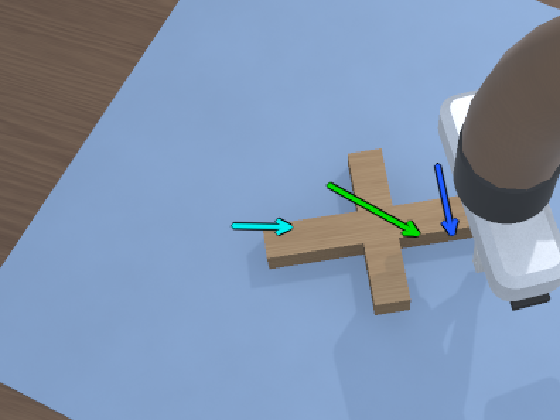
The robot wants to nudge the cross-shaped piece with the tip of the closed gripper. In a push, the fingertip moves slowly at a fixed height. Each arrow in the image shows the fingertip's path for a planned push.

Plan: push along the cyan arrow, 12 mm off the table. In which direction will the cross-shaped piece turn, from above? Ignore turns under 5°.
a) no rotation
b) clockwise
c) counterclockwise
a

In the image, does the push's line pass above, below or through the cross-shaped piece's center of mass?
Through it

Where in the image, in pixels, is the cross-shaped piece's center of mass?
(378, 230)

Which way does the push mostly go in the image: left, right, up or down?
right
